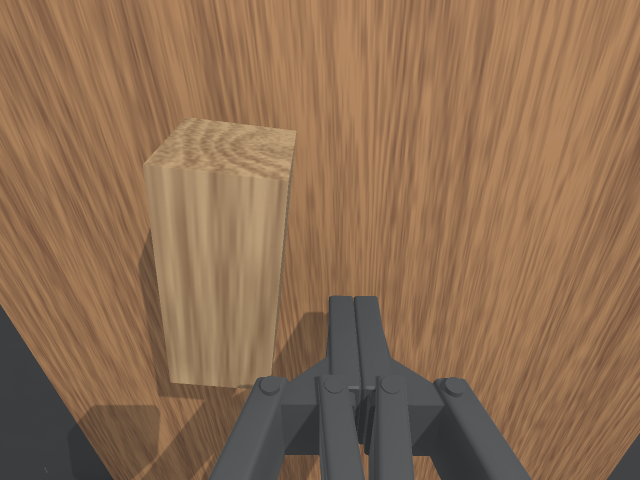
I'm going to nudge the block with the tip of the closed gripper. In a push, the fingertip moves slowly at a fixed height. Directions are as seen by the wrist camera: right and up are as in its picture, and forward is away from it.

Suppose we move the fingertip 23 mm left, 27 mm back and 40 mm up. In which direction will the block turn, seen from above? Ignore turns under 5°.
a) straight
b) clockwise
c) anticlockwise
c
